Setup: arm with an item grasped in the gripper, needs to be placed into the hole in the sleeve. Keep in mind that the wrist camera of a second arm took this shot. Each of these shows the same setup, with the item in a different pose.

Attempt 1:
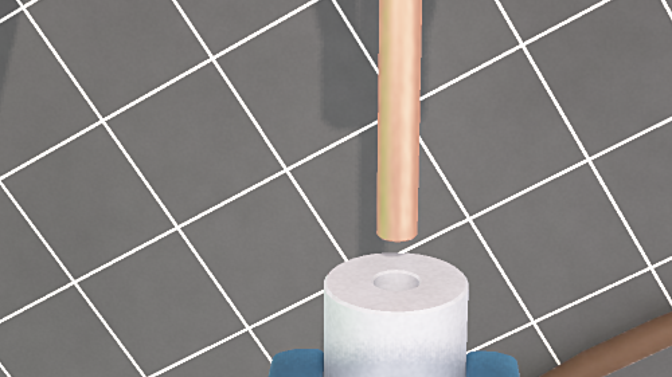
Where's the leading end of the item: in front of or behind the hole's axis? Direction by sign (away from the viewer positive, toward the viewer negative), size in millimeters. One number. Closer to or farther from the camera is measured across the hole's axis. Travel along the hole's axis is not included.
0.0

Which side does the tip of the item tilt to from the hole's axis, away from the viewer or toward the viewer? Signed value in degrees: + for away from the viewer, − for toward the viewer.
0

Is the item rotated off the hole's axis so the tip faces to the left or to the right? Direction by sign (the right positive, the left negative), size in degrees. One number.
0
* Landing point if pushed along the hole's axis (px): (396, 280)
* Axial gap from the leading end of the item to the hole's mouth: 7.0 mm

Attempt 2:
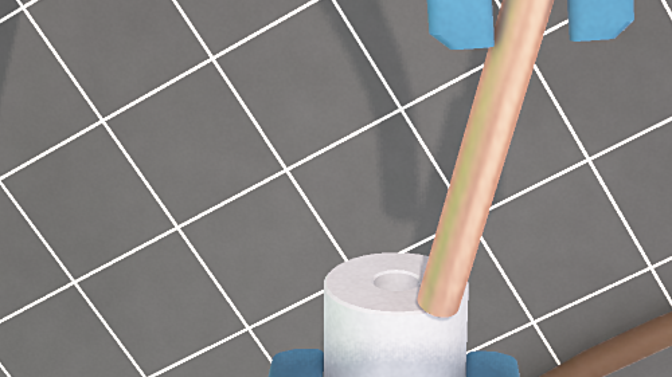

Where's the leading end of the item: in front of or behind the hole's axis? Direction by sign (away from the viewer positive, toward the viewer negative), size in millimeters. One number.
-9.5

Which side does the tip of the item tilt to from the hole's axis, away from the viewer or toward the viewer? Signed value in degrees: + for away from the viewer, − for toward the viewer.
12

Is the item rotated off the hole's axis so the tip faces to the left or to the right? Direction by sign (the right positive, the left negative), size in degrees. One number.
-12
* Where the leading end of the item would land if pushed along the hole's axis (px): (437, 310)
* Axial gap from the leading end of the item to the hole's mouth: 0.9 mm

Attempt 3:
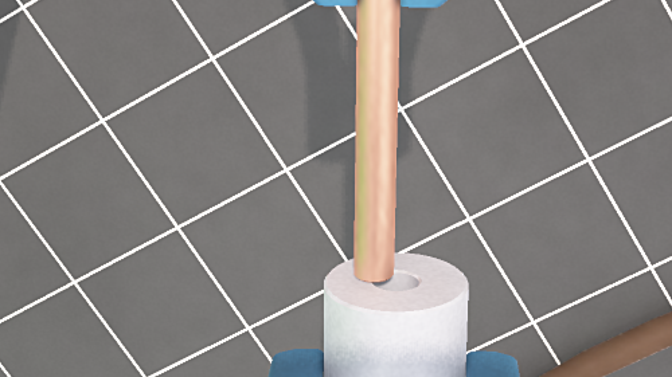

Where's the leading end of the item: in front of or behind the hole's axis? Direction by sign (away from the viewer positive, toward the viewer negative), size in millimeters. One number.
1.1

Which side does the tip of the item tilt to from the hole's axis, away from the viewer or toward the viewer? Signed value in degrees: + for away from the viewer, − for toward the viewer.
2

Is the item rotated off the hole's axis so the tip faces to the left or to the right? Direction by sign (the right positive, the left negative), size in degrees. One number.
0
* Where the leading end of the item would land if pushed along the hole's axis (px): (373, 277)
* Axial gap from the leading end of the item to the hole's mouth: 0.4 mm

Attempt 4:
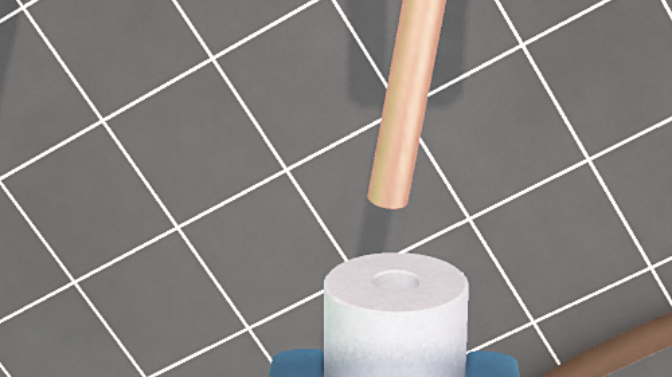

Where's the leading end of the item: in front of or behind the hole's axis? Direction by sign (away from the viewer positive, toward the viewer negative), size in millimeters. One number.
1.2

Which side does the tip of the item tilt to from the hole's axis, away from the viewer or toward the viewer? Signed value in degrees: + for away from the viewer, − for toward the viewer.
1

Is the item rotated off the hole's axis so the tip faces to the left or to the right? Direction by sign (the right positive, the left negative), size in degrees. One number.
-9
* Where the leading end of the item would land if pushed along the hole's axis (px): (386, 276)
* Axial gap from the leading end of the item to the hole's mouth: 11.6 mm

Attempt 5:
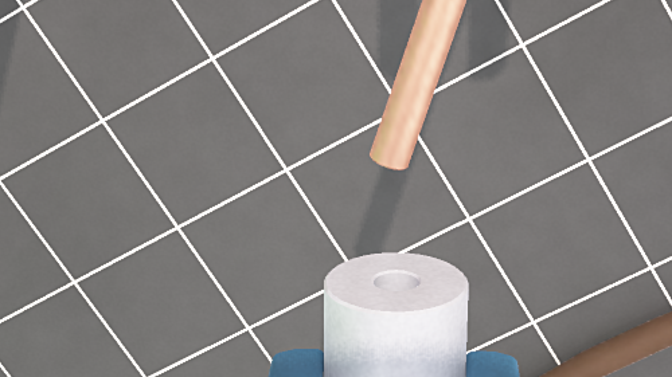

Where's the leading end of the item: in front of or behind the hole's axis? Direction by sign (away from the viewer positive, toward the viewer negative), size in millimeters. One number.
3.5

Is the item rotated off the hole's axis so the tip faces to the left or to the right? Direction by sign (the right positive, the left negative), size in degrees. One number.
-18
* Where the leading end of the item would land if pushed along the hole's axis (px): (386, 270)
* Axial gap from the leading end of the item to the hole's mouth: 16.8 mm

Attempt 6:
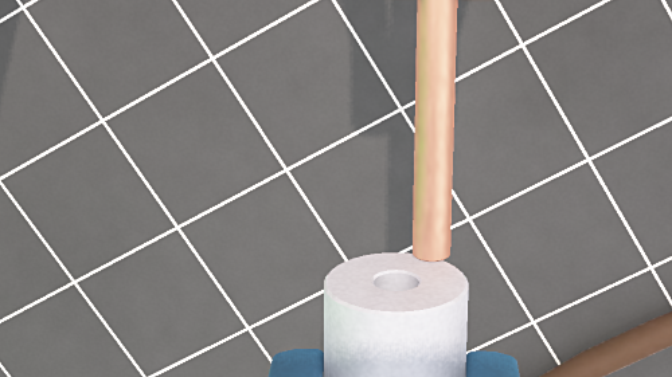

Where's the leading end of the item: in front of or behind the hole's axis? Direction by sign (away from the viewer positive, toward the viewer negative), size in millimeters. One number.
9.1

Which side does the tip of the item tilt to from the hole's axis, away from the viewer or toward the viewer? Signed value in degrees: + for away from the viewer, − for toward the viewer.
0

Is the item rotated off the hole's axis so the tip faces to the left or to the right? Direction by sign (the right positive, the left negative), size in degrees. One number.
0
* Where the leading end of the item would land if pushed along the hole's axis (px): (431, 255)
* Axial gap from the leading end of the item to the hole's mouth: 0.1 mm

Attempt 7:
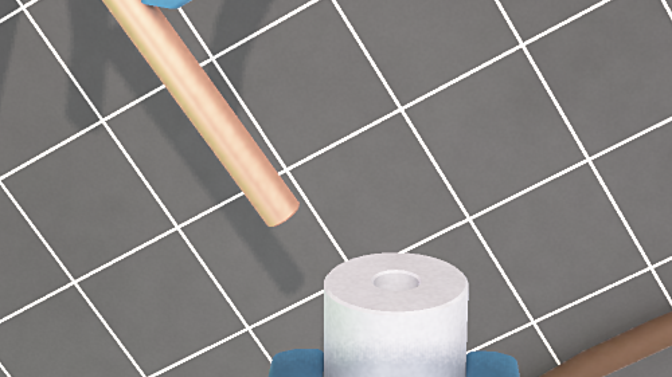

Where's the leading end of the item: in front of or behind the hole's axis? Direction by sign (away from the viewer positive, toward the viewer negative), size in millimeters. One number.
10.8

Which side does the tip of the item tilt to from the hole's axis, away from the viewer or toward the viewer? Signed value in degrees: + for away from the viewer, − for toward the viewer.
1

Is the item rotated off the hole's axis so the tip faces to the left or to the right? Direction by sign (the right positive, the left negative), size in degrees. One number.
34
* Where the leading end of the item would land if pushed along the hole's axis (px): (284, 252)
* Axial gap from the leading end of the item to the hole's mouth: 5.9 mm

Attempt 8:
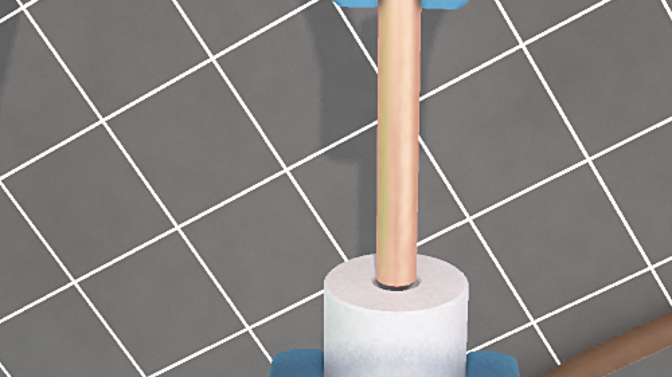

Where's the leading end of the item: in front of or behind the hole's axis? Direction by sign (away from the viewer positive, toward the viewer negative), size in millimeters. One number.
-0.1

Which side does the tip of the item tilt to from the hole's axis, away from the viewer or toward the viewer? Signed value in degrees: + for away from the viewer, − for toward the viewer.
0

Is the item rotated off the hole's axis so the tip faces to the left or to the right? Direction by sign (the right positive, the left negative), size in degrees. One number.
0
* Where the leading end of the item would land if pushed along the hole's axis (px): (396, 280)
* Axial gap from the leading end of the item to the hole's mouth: 0.2 mm
